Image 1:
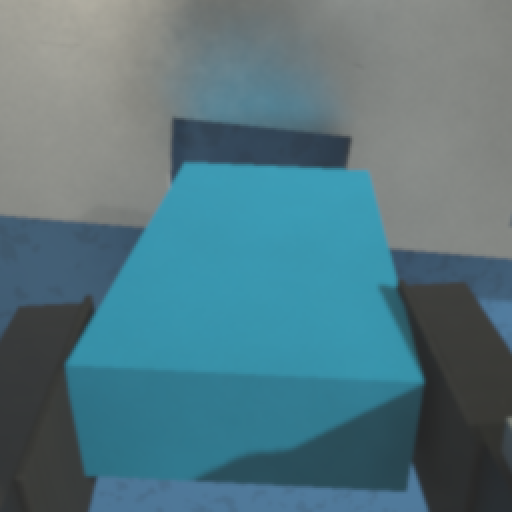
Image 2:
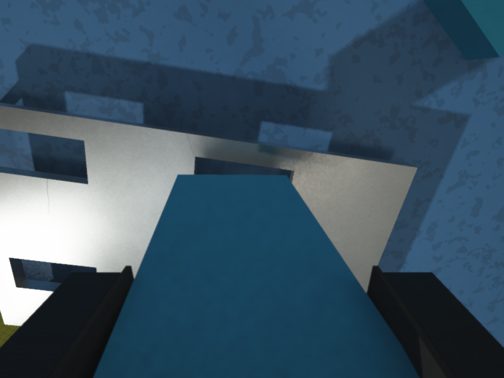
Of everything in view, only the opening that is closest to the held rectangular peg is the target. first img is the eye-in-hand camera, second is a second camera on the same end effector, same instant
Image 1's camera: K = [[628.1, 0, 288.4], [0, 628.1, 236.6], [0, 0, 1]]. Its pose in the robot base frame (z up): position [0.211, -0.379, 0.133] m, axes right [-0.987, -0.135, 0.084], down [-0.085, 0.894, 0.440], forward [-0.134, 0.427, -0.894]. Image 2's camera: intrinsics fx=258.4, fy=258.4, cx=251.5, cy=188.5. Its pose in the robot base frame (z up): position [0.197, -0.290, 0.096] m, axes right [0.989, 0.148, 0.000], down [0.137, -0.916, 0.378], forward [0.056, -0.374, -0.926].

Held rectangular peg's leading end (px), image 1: [275, 201]
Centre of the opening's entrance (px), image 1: [259, 166]
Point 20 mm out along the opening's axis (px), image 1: [263, 199]
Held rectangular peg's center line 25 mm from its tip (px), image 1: [268, 254]
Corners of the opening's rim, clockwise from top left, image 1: [171, 117], [352, 136], [338, 211], [167, 195]
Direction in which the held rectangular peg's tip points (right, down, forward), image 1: [0.03, -0.42, 0.91]
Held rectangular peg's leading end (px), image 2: [233, 195]
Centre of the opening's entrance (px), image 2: [242, 184]
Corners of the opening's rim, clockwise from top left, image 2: [195, 156], [294, 170], [285, 210], [192, 198]
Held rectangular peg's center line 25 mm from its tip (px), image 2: [237, 233]
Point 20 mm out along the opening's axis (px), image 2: [240, 205]
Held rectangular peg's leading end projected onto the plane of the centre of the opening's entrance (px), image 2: [235, 179]
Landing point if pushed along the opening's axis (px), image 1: [271, 175]
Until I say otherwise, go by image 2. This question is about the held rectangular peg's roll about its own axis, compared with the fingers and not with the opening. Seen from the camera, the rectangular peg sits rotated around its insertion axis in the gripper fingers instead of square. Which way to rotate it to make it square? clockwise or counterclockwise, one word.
counterclockwise
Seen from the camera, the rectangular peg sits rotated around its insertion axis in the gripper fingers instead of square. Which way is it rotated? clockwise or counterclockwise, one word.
clockwise
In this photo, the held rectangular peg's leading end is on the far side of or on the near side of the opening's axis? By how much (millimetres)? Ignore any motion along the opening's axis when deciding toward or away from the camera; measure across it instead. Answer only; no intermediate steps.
2 mm to the near side
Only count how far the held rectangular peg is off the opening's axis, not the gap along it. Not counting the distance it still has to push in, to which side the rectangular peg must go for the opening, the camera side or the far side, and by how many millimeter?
To the far side, 2 mm.
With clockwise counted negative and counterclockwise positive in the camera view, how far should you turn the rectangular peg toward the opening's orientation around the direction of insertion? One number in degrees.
-6°
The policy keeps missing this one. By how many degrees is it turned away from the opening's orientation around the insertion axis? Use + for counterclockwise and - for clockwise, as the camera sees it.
6°
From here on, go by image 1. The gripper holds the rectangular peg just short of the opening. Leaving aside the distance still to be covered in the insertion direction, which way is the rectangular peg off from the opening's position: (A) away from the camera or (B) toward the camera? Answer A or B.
A
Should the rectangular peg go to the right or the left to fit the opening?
It should go to the left.
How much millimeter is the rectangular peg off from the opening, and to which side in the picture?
2 mm to the right
